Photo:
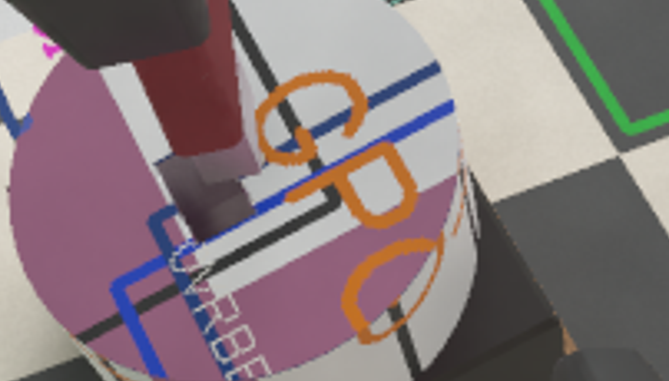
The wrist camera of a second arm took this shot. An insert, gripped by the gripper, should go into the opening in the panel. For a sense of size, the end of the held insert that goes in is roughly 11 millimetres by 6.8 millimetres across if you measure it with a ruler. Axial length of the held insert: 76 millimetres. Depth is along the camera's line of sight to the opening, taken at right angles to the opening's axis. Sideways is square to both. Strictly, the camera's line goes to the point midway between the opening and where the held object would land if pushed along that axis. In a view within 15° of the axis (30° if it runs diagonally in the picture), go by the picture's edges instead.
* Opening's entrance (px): (205, 187)
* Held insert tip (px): (230, 139)
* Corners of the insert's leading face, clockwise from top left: (199, 106), (251, 95), (261, 173), (208, 184)
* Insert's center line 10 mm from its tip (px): (212, 99)
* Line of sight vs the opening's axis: 29 degrees
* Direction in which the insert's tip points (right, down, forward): [0.25, 0.27, 0.93]
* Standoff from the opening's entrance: 6.9 mm
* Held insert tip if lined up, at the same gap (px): (192, 162)
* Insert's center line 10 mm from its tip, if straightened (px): (211, 98)
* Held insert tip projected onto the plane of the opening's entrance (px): (242, 165)

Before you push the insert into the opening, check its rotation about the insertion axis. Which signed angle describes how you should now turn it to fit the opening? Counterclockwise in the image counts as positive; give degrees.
+19°

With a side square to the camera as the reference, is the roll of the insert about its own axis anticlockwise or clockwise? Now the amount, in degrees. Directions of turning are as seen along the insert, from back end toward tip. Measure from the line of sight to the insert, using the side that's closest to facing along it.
15 degrees clockwise

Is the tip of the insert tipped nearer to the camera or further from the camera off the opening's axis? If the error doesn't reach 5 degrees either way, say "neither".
neither
